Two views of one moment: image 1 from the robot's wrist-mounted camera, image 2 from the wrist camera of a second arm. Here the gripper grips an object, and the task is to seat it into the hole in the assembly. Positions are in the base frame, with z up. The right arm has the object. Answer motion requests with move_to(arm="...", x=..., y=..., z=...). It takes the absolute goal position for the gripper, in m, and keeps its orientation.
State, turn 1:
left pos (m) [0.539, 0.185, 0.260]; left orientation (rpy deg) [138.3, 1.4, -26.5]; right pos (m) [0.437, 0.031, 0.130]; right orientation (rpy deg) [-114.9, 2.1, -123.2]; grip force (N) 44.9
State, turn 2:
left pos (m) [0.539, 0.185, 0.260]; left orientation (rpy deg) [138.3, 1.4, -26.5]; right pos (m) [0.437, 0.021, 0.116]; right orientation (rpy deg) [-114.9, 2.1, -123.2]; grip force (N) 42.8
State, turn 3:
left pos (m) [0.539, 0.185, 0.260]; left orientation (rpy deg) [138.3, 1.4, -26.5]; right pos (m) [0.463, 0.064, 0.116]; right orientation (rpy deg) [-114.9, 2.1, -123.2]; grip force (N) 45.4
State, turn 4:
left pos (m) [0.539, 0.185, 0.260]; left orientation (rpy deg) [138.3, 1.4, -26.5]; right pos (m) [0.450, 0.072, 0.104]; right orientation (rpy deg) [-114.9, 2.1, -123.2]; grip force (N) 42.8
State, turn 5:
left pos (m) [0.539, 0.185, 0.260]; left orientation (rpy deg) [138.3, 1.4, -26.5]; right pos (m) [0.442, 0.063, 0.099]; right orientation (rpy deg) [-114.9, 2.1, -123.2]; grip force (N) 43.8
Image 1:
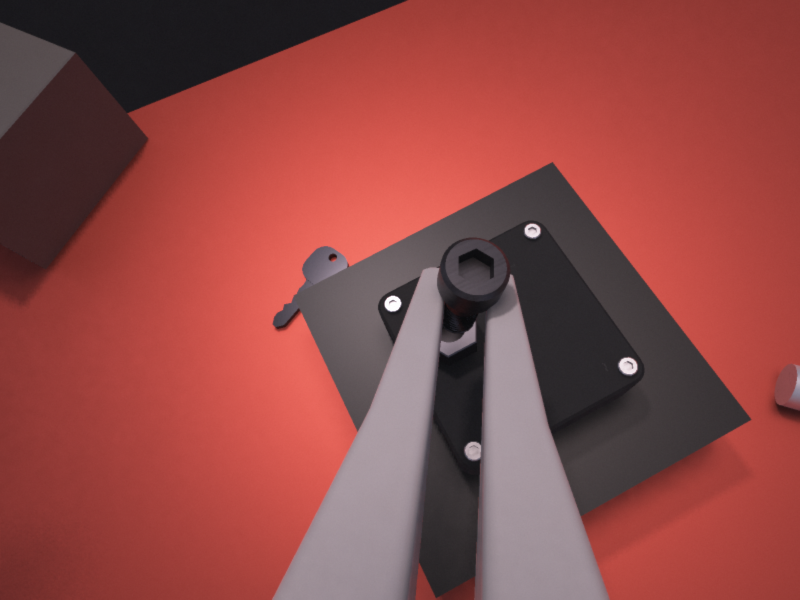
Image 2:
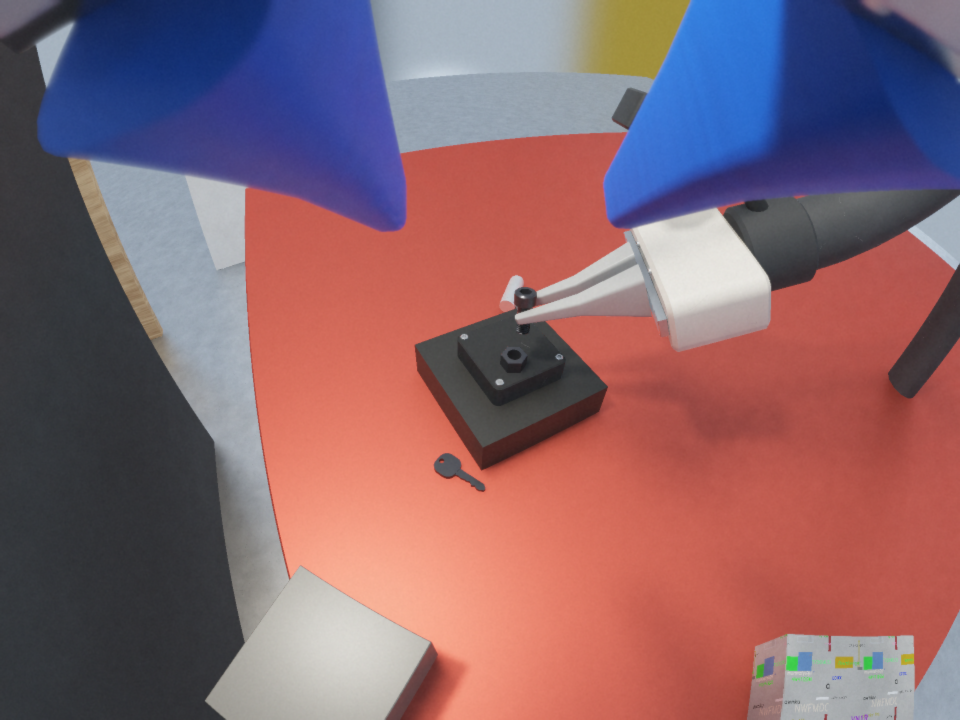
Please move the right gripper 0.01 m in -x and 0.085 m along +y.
move_to(arm="right", x=0.432, y=0.148, z=0.099)
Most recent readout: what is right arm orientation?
[-114.9, 2.1, -123.2]
